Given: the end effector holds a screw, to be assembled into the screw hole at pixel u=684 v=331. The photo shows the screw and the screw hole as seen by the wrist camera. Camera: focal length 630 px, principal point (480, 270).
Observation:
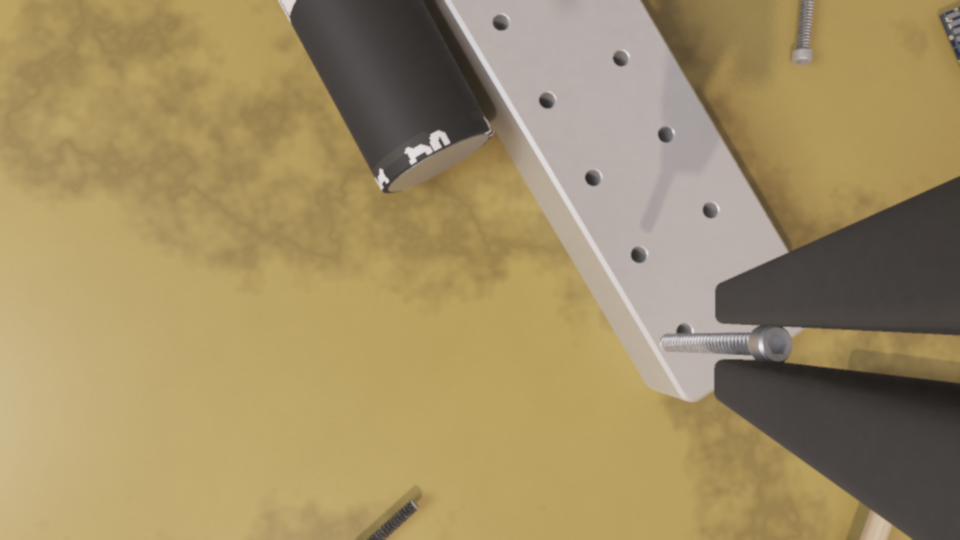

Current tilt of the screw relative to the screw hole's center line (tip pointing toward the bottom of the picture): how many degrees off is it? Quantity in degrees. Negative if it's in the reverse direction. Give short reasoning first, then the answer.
Tip at (667, 342)
20 mm back along its center line: (745, 343)
If it were straight, that would be at (732, 352)
The difference has a component of 9.9 px toward the top of the picture
At about 7.78 px/mm, that's 9.9 / 7.78 = 1.3 mm
Its tail end leans asin(1.3 / 20) = 4° that way, so its tip points toward the bottom of the picture
So: 4
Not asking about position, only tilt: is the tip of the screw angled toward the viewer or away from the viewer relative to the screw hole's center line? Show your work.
Tip at (667, 342)
20 mm back along its center line: (745, 343)
If it were straight, that would be at (732, 352)
The difference has a component of 12.5 px away from the viewer
At about 7.32 px/mm, that's 12.5 / 7.32 = 1.7 mm
Its tail end leans asin(1.7 / 20) = 5° that way, so its tip points toward the viewer
So: toward
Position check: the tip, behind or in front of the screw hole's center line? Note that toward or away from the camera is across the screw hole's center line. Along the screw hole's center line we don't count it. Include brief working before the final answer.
Tip at (667, 342), screw hole at (684, 331)
Gap along the axis ≈ 26.2 mm
Pushed straight in, it lands at (612, 334)
Its miss has a component of 71.3 px toward the viewer
Scale that way ≈ 4.73 px/mm
Offset = 71.3 / 4.73 = 15.1 mm
So: in front
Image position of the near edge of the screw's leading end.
(659, 341)
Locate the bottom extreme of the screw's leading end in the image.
(666, 351)
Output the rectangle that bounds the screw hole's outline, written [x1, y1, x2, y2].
[676, 323, 692, 339]
